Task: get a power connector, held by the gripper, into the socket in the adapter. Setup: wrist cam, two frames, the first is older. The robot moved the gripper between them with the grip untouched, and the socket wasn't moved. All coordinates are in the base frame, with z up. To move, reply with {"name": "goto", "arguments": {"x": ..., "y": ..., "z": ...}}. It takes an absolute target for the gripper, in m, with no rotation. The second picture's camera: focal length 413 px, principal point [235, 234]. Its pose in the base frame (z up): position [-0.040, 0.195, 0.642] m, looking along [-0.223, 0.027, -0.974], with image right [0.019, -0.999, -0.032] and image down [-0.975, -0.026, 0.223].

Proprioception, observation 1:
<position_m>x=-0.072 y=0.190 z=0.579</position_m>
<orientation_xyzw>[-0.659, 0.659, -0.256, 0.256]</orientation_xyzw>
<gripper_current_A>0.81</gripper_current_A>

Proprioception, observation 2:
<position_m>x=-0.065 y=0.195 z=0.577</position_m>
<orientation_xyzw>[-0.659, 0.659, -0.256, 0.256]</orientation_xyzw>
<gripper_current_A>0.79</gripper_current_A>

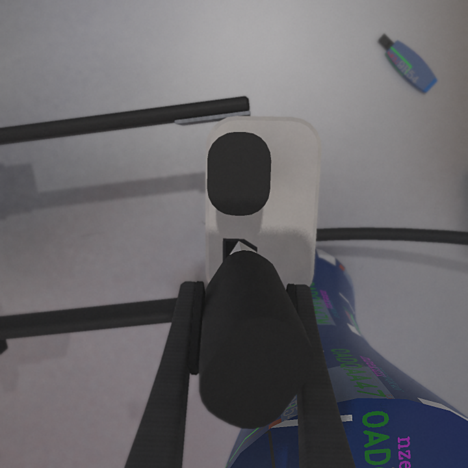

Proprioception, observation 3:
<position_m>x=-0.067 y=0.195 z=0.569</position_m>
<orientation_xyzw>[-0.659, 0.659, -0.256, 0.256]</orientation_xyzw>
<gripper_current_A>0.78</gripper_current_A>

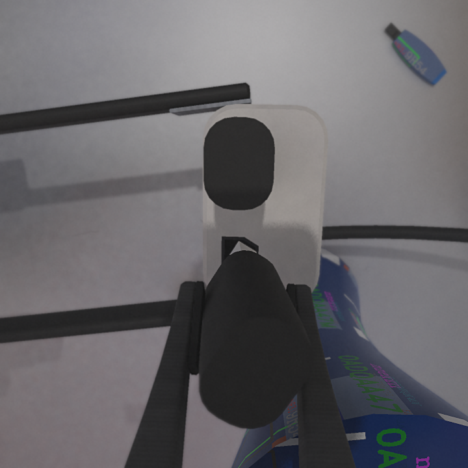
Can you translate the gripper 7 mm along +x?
{"name": "goto", "arguments": {"x": -0.060, "y": 0.195, "z": 0.569}}
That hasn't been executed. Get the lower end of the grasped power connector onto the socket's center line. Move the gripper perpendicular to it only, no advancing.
{"name": "goto", "arguments": {"x": -0.069, "y": 0.195, "z": 0.569}}
